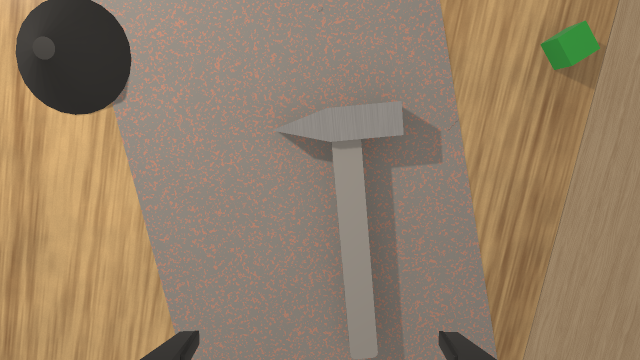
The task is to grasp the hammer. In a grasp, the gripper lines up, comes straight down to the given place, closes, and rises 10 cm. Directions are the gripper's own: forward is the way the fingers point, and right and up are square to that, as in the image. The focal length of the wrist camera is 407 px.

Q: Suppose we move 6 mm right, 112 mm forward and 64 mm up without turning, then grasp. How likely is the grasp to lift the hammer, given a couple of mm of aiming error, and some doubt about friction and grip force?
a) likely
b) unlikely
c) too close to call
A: c
